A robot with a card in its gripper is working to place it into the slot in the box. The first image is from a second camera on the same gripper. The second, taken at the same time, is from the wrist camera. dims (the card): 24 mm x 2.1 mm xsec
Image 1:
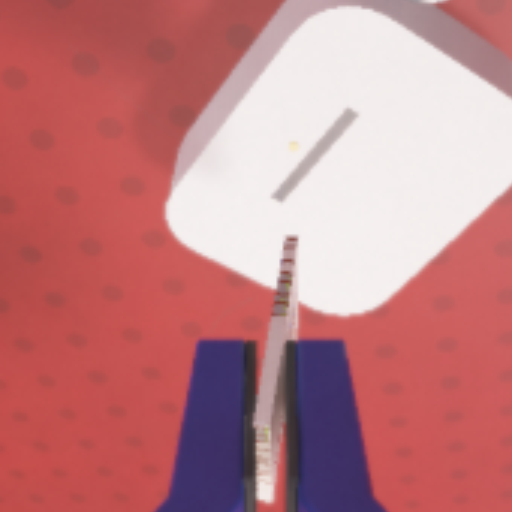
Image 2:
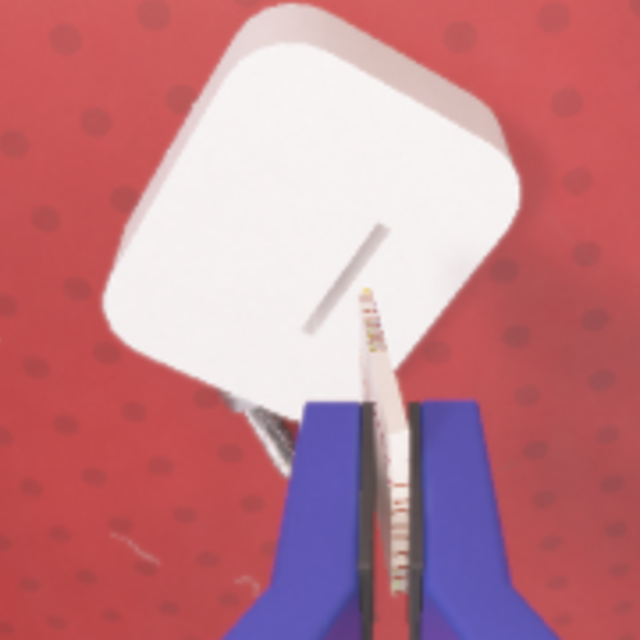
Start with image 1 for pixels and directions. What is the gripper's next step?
Swing the card's rear end 5° right and 7° closer to the camera, pivoting on its leading end. Twist it 33° clockwise, as seen from its rear end. Shift the card 2.8 mm right and 4.1 mm closer to the camera. Then guide it straight in.
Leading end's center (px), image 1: x=291, y=284
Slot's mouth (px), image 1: x=313, y=157
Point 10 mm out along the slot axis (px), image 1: x=312, y=192
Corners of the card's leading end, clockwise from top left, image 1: x=285, y=233, x=299, y=234, x=297, y=328, x=285, y=327
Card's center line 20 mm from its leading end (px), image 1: x=275, y=392
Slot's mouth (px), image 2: x=344, y=281
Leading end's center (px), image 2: x=367, y=369
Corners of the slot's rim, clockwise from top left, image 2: x=377, y=221, x=392, y=229, x=313, y=337, x=299, y=330
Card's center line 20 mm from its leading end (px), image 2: x=386, y=456
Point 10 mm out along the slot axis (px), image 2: x=345, y=317
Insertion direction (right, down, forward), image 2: [-0.05, -0.56, 0.83]
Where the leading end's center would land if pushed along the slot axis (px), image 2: x=361, y=259
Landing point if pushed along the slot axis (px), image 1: x=297, y=174
